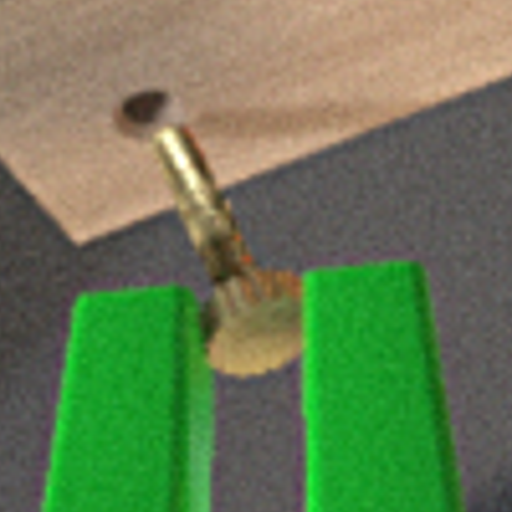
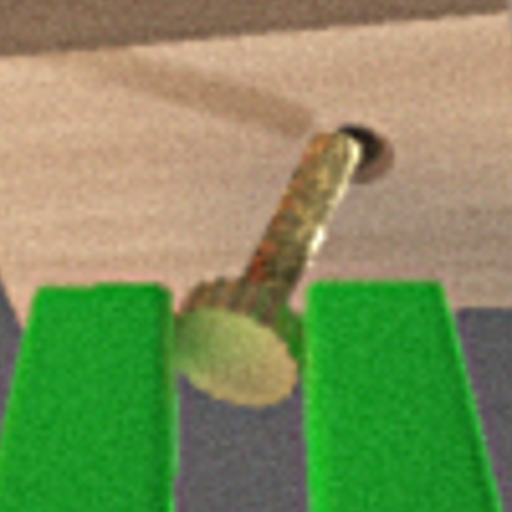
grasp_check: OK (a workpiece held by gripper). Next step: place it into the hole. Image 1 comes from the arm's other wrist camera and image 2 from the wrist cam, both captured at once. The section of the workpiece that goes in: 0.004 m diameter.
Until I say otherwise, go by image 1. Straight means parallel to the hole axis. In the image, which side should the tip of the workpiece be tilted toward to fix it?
Right
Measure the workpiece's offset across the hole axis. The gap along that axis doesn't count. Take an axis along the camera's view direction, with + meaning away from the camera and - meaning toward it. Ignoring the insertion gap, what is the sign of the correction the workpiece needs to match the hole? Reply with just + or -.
-
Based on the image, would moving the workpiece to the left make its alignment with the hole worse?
No
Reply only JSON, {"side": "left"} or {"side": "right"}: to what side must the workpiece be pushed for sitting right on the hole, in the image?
{"side": "left"}
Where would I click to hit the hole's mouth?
(149, 116)
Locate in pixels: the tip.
(171, 140)
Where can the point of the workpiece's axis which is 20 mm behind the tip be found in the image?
(251, 311)
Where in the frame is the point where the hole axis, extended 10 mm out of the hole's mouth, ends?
(163, 206)
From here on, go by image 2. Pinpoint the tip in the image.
(334, 148)
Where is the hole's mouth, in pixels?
(353, 154)
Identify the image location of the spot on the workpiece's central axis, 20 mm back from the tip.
(245, 329)
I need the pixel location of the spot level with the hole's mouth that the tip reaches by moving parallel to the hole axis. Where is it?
(336, 134)
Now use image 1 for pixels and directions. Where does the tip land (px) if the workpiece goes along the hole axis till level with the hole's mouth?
(169, 126)
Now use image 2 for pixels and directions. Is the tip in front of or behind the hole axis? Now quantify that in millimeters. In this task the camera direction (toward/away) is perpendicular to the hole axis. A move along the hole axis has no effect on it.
in front, 1.8 mm
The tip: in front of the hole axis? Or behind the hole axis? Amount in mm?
in front, 1.8 mm
